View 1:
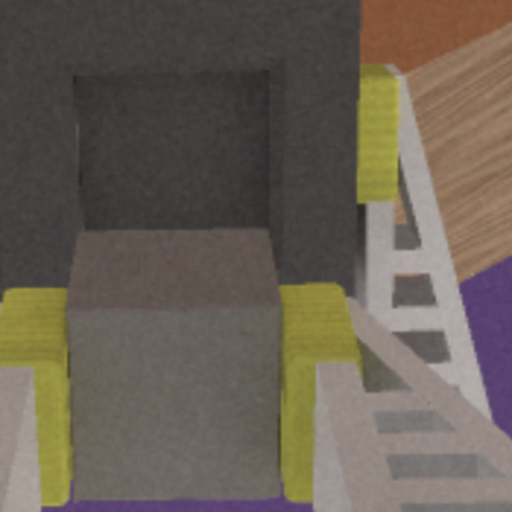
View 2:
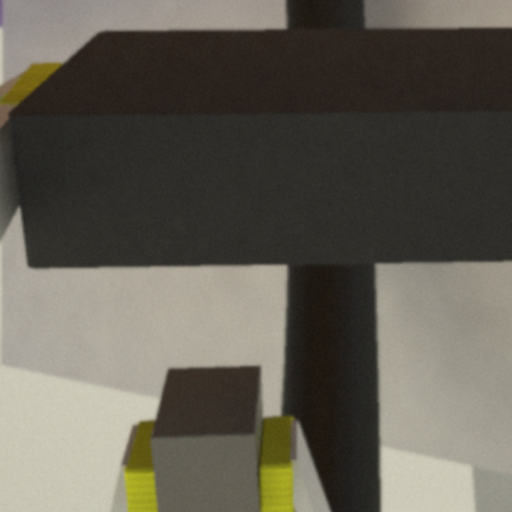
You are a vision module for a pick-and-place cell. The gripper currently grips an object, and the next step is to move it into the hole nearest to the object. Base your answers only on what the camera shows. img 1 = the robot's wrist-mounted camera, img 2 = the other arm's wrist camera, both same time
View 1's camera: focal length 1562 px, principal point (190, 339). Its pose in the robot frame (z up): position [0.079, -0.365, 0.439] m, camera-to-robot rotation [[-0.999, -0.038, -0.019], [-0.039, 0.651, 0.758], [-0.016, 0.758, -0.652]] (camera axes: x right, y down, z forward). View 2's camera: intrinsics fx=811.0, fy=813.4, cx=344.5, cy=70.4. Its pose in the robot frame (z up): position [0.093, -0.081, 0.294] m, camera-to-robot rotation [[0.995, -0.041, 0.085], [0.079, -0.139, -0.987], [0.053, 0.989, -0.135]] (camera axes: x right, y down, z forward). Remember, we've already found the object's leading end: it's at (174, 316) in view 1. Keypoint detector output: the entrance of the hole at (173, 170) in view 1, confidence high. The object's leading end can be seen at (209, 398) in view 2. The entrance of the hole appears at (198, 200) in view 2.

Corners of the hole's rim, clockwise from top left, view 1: (72, 79), (268, 74), (269, 255), (83, 260)
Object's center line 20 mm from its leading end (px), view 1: (175, 397)
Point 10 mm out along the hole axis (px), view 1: (174, 196)
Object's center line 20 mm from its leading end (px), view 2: (214, 480)
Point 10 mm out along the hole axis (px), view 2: (201, 250)
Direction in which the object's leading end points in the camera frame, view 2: [0.00, -0.95, -0.33]
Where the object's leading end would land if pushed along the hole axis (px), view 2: (197, 205)
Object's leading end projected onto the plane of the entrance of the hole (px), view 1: (172, 184)
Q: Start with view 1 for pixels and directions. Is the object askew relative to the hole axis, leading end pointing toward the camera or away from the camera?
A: Away
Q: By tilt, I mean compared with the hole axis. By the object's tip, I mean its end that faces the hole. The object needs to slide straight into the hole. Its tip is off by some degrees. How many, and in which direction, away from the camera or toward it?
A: 3 degrees, away from the camera.
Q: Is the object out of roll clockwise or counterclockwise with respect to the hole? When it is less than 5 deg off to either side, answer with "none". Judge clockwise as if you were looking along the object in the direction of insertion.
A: none
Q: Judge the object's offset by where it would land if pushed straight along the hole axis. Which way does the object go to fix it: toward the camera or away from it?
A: Toward the camera, 2 mm.
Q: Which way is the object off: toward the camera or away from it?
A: Away from the camera, 2 mm.
